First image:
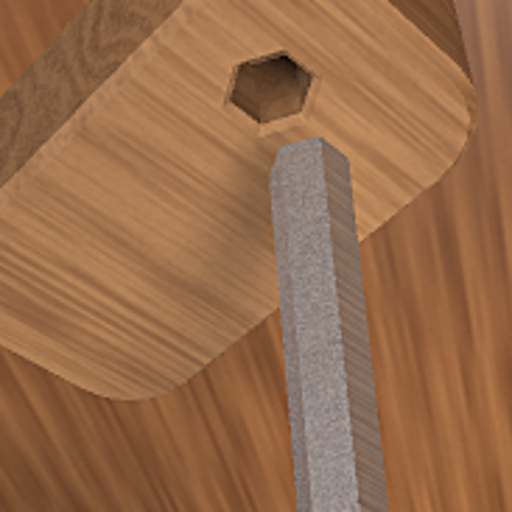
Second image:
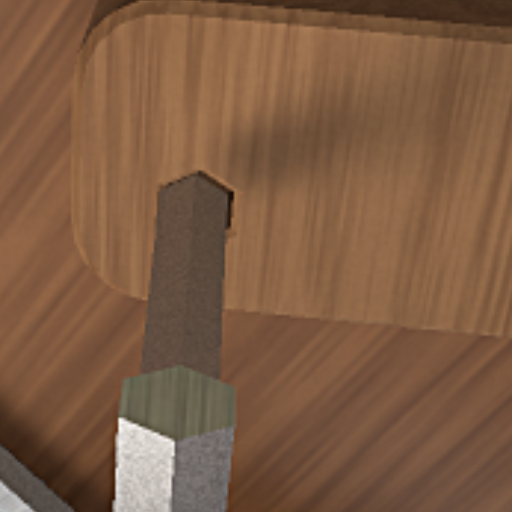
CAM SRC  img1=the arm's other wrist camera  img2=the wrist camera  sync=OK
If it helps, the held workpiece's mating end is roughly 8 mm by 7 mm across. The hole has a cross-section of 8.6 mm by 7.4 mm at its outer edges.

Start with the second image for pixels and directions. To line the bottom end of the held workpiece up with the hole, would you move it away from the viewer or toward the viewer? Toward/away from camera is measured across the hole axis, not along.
Away
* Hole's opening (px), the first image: (271, 94)
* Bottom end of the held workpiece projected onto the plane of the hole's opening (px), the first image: (300, 115)
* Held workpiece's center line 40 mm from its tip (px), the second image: (175, 435)
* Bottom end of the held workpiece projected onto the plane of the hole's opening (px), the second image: (198, 176)
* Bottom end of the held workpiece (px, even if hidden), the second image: (192, 207)
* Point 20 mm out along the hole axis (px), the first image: (293, 243)
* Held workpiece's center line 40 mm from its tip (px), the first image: (342, 505)
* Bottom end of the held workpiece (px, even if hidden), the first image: (308, 164)
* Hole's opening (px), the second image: (197, 209)
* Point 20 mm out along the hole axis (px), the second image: (179, 307)
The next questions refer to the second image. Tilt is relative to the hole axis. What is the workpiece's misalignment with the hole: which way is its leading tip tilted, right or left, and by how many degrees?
Left, 3 degrees
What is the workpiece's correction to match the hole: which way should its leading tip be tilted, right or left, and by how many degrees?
Right, 3 degrees
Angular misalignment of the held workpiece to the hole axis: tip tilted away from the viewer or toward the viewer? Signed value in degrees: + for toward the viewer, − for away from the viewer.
-1
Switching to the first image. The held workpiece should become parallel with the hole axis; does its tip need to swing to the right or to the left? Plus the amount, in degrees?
Left, 2°
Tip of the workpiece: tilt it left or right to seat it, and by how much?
Left by 2°
